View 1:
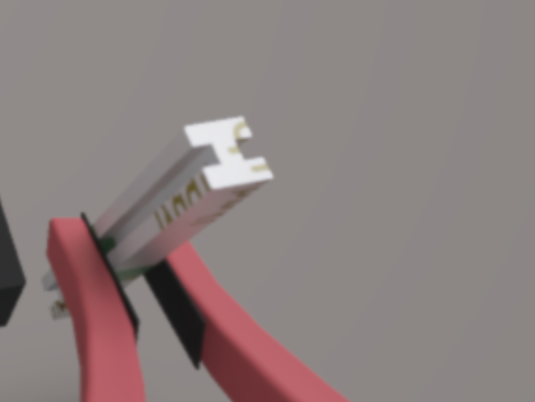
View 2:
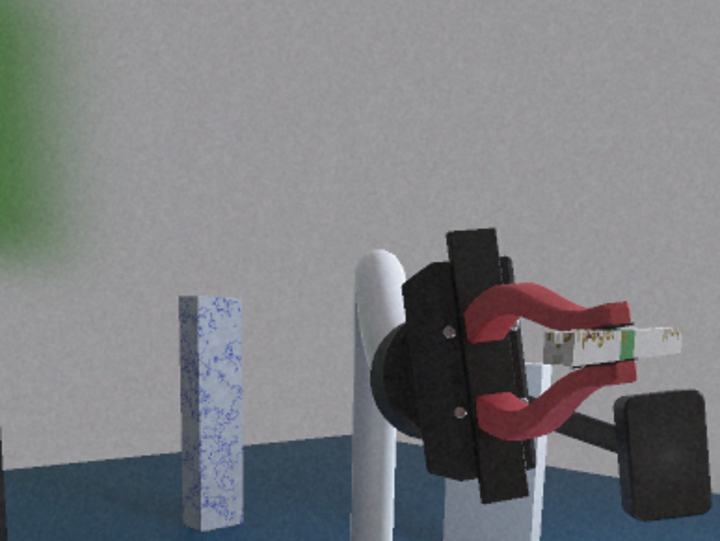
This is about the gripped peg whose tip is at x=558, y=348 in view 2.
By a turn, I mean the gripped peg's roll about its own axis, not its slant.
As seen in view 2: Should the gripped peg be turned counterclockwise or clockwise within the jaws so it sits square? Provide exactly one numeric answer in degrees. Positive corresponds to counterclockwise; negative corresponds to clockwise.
+11
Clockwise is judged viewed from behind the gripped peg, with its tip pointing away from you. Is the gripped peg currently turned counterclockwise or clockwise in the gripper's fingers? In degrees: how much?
11 deg counterclockwise
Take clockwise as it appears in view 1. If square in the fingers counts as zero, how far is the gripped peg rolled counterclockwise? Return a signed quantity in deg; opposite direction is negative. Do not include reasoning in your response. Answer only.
+11
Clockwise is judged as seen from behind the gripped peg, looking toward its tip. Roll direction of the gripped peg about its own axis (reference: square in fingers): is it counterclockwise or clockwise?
counterclockwise
